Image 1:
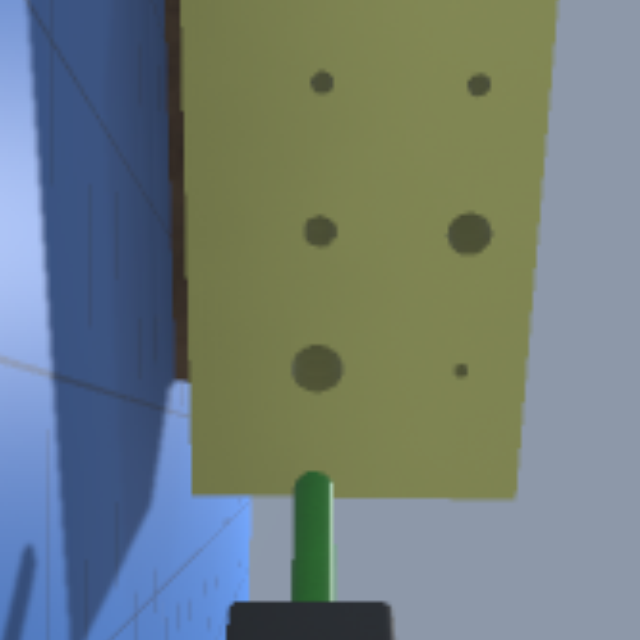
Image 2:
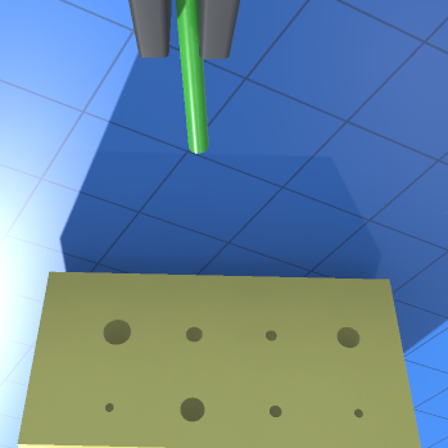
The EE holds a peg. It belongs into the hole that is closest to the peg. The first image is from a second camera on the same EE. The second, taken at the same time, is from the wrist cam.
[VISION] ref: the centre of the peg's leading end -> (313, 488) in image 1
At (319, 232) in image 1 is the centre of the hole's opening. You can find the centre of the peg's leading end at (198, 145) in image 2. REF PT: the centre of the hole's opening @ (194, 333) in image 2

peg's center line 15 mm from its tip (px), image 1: (313, 571)
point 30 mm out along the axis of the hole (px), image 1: (320, 318)
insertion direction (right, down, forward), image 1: [0.00, -0.52, 0.85]
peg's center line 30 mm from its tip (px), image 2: (189, 32)
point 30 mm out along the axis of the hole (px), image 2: (195, 271)
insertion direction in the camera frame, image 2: [-0.02, 0.72, 0.69]
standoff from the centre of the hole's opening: 74 mm
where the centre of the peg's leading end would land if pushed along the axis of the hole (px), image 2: (194, 331)
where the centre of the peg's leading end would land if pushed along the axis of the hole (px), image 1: (313, 231)
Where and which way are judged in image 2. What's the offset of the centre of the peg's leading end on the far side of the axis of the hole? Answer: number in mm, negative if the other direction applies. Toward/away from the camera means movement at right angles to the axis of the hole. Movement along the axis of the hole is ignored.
+1
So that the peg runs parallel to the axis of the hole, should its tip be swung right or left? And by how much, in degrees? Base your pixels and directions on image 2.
left, 4°
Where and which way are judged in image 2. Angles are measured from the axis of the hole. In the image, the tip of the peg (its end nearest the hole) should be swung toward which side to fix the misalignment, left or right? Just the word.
left
